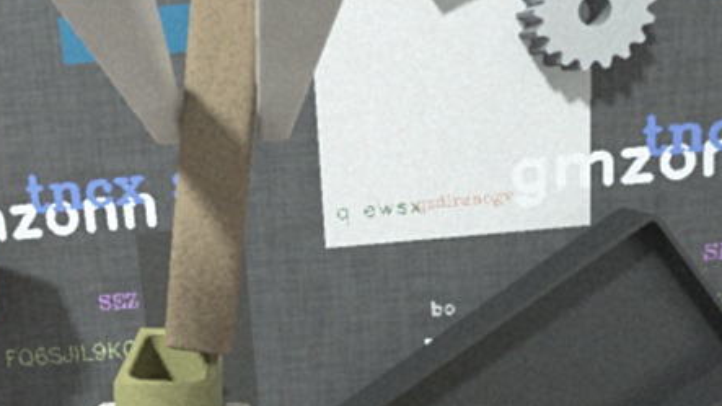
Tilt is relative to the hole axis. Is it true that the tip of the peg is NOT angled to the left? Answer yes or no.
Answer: no
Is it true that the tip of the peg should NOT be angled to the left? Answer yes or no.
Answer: yes
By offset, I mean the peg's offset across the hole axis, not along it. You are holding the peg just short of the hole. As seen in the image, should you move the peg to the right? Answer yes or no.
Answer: No
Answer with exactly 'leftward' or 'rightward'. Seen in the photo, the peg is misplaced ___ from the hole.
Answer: rightward
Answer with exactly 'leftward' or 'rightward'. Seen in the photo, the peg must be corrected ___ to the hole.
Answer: leftward
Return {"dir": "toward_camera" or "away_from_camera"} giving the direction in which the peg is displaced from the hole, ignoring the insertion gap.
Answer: {"dir": "away_from_camera"}
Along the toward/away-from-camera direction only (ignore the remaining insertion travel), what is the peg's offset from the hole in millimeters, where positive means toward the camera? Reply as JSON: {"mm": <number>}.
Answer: {"mm": -2.3}
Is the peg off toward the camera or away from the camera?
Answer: away from the camera
